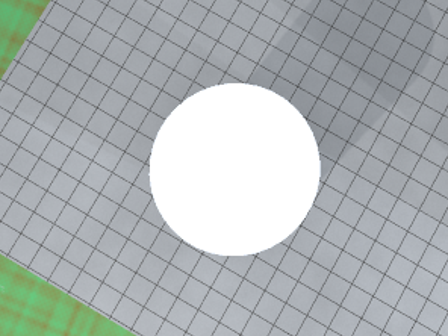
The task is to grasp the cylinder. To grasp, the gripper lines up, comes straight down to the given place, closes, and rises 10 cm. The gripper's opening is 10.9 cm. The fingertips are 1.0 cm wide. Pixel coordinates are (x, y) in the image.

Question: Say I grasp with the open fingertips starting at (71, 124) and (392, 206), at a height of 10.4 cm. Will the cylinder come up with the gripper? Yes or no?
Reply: No
